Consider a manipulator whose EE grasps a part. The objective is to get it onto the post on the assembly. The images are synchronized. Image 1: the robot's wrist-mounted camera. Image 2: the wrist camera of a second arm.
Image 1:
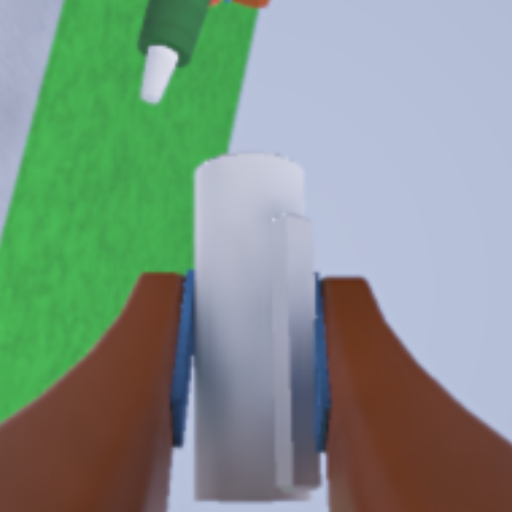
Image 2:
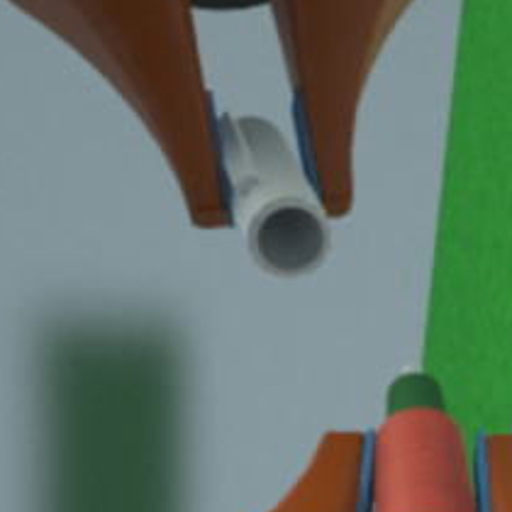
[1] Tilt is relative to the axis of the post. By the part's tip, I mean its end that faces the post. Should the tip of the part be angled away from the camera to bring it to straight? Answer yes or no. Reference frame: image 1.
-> no
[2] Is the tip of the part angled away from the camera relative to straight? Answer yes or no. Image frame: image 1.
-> yes
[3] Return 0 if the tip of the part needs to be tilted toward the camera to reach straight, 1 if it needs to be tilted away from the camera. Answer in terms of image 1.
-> 0
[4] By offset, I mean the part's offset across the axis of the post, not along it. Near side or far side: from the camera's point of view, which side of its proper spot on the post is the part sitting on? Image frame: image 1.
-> Near side
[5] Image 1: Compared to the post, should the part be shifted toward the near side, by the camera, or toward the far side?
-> Toward the far side, 17.7 mm.
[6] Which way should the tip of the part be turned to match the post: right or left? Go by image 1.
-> Right
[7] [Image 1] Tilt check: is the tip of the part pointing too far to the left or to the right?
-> left
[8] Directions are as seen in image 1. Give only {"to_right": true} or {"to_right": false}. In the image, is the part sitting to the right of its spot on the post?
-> {"to_right": true}
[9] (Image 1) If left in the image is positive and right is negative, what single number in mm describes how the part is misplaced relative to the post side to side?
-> -14.6 mm
